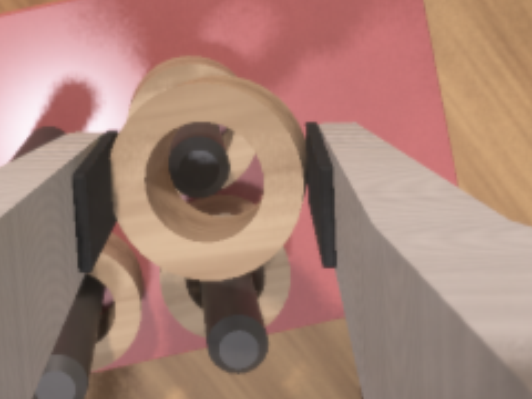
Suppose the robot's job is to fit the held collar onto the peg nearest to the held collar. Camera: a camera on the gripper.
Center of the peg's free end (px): (199, 170)
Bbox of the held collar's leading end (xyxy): [135, 75, 309, 250]
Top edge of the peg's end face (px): (199, 150)
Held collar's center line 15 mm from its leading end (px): (203, 182)
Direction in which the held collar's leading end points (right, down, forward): [0.21, -0.04, 0.98]
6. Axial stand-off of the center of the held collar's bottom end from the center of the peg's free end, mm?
Hard to tell from nearly end-on: probably 7 to 23 mm. A side view would help.
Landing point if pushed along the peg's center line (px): (217, 149)
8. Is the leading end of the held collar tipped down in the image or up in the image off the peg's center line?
Down
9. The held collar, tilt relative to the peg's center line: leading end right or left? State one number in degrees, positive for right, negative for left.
+13
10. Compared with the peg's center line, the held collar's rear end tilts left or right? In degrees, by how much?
Left, 13°
